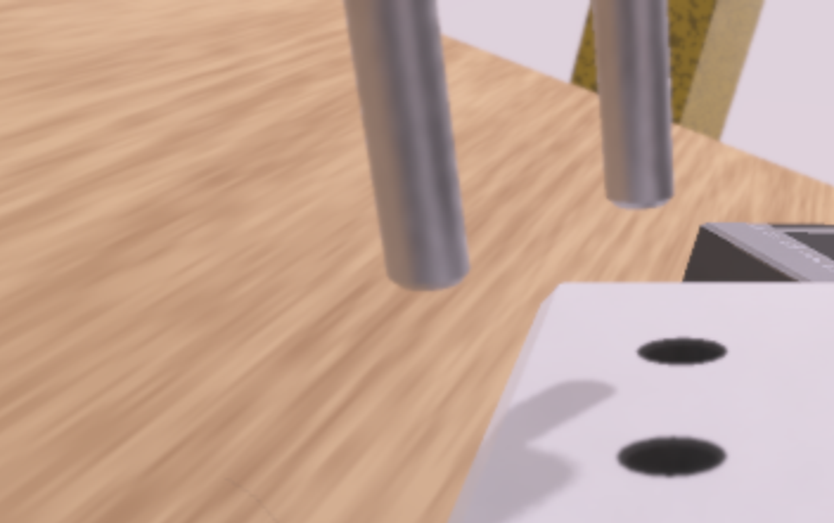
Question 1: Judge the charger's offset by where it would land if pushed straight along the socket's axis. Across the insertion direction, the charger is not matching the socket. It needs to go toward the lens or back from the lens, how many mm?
Toward the lens, 1.1 mm.
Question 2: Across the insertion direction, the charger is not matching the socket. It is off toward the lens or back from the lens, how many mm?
Back from the lens, 1.1 mm.
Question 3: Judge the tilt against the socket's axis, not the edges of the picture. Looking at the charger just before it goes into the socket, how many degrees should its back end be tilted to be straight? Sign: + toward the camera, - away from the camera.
-2°
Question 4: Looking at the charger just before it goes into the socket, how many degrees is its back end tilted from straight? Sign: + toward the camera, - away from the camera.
+2°
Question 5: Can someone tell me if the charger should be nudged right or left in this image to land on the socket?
It should be nudged right.
